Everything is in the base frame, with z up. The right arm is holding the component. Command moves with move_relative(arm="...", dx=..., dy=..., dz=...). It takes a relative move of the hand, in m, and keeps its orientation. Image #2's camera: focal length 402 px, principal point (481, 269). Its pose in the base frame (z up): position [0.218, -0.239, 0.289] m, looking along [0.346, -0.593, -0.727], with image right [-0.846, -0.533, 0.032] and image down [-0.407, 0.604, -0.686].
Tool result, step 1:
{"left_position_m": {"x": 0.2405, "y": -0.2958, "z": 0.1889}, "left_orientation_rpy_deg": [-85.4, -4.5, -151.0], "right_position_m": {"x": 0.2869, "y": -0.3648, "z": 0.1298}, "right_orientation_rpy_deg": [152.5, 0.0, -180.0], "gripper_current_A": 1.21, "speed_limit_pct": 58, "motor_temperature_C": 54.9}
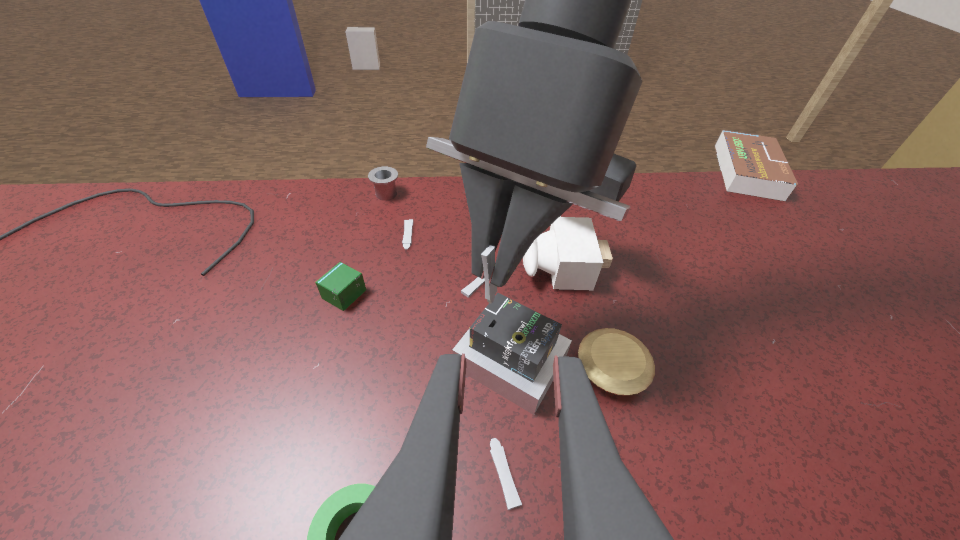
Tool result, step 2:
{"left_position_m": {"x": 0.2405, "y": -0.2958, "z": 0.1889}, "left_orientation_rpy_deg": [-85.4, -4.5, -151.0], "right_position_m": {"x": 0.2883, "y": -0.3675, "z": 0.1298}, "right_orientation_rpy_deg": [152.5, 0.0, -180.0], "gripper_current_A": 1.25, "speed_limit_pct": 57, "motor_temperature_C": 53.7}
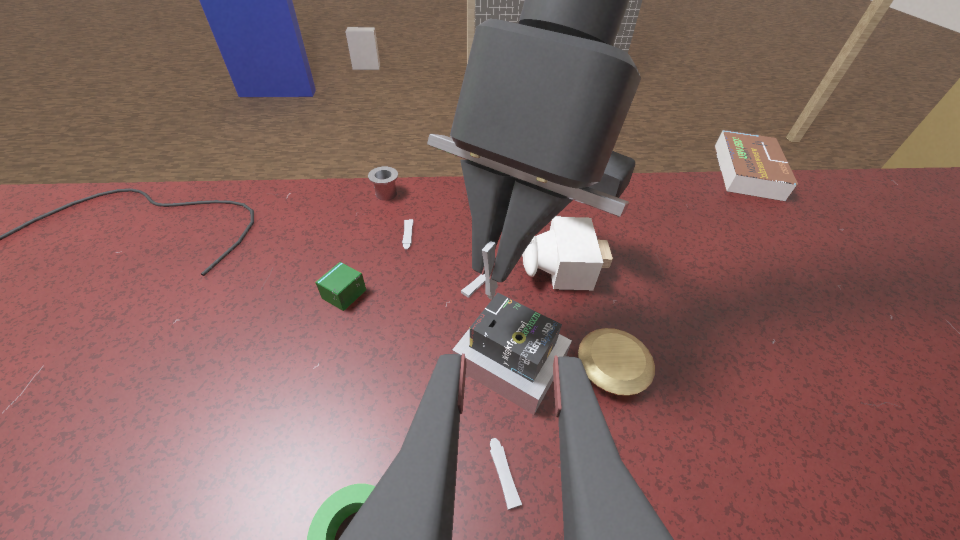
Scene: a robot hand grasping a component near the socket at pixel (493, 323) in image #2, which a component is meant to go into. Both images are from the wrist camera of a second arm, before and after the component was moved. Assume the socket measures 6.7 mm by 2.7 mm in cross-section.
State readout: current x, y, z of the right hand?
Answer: {"x": 0.2883, "y": -0.3675, "z": 0.1298}

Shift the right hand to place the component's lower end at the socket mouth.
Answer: move_relative(arm="right", dx=0.0000, dy=-0.0037, dz=-0.0294)

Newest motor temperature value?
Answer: 53.7 C

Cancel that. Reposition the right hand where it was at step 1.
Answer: move_relative(arm="right", dx=-0.0014, dy=0.0027, dz=0.0000)
